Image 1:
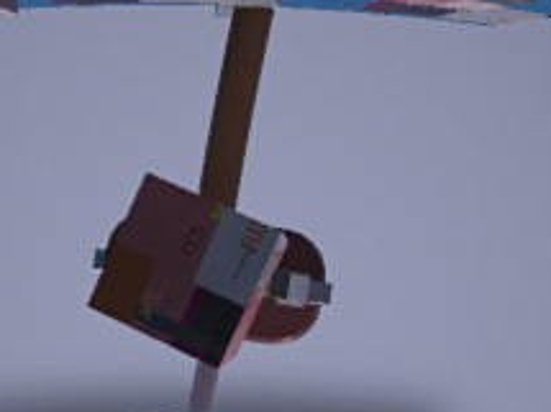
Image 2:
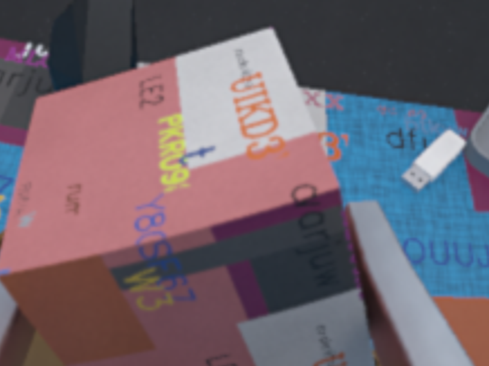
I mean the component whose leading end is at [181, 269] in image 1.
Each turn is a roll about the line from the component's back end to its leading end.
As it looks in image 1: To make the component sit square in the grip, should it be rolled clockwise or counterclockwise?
counterclockwise
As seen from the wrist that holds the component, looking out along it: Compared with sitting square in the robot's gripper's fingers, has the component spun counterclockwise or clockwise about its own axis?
counterclockwise
